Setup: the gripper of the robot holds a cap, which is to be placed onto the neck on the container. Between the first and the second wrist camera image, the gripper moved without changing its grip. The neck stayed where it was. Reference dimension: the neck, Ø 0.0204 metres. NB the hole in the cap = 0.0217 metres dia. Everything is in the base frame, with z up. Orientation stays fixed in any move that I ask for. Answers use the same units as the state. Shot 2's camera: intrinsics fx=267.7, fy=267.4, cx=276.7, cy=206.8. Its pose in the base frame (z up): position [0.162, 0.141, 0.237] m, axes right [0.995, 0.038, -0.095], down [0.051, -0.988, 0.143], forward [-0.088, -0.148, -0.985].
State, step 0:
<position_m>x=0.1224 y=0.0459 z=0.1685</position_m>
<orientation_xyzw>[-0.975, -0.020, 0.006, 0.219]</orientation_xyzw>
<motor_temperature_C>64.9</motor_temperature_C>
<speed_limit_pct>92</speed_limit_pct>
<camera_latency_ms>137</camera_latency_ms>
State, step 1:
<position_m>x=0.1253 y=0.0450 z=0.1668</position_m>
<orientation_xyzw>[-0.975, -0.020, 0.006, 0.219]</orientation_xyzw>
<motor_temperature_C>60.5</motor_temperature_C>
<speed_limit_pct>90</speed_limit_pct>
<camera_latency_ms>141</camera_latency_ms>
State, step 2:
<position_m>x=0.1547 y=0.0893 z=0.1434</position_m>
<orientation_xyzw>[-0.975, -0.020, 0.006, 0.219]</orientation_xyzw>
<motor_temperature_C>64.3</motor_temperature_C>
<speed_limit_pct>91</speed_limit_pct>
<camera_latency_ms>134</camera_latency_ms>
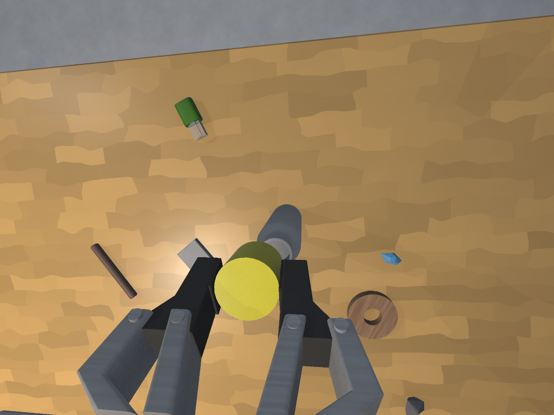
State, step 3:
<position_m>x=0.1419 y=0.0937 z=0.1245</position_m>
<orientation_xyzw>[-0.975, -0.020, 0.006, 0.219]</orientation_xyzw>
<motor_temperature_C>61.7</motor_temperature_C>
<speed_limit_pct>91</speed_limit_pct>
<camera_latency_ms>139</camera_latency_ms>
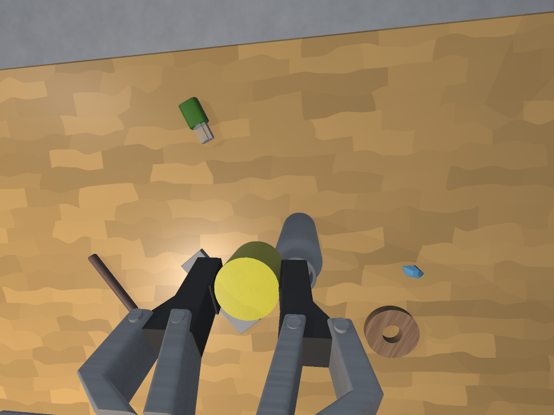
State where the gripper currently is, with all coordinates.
x=0.1419 y=0.0937 z=0.1245
